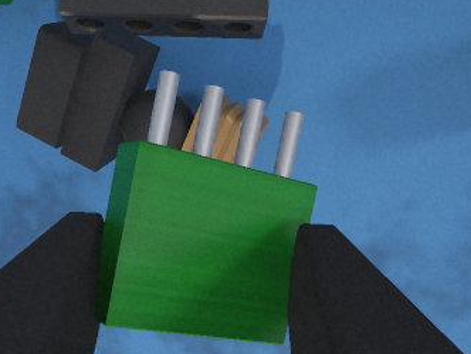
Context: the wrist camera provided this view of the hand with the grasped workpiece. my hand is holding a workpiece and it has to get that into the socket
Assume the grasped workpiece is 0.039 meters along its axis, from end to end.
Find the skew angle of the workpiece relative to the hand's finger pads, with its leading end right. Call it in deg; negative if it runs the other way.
+8

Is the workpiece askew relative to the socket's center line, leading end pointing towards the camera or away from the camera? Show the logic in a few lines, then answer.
If it were straight, the workpiece would be seen about 75° from end-on
It's seen about 77° from end-on
Its back end leans 77 - 75 = 2° away from the camera, so its leading end points towards the camera
So: Towards

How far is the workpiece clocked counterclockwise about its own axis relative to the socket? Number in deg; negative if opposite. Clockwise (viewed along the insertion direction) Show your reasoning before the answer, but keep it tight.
Across its leading end, its midline runs from [161, 71] to [301, 115]
Matched to the socket, that would run from [155, 80] to [317, 109]
So it's rolled about 29° clockwise
So: -29

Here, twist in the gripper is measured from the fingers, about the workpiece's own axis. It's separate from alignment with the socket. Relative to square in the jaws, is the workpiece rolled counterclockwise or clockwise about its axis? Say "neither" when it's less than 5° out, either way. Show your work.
Across its leading end, its midline runs from [161, 71] to [301, 115]
Square in the fingers, that would run from [154, 80] to [317, 110]
So it's rolled about 28° clockwise
So: Clockwise
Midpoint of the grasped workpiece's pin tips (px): [235, 94]
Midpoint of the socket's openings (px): [163, 27]
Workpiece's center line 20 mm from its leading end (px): [211, 216]
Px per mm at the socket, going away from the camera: 2.4
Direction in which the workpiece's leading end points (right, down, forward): [0.19, -0.98, -0.09]
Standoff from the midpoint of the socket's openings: 10.4 mm
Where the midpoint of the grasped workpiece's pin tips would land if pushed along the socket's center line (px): [239, 29]
